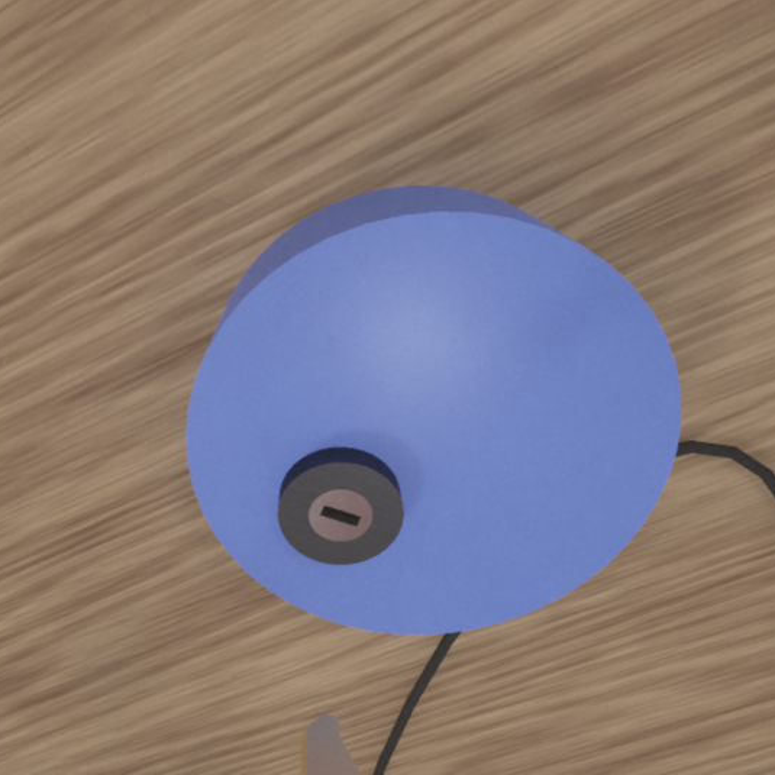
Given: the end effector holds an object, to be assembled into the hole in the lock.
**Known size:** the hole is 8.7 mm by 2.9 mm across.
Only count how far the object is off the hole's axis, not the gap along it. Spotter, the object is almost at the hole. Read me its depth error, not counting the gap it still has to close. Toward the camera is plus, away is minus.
-2 mm
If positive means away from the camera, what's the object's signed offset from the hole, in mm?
+2 mm
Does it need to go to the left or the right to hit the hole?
right
